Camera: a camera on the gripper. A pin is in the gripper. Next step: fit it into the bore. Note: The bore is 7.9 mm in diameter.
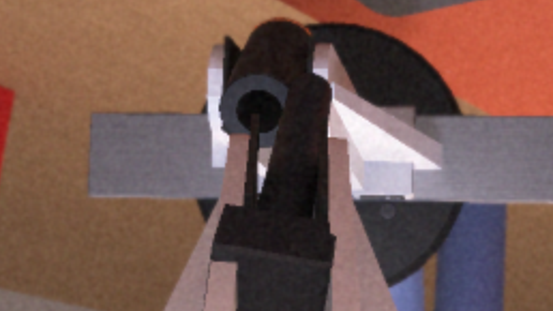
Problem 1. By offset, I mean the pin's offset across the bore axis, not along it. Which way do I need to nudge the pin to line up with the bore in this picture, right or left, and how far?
Left, 7.1 mm

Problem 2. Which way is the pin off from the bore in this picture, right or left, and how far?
Right, 7.1 mm

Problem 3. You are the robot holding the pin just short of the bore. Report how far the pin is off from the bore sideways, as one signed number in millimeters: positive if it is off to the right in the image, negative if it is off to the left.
+7.1 mm

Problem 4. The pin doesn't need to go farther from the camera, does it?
Yes, it does.

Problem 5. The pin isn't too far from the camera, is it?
No, it isn't.
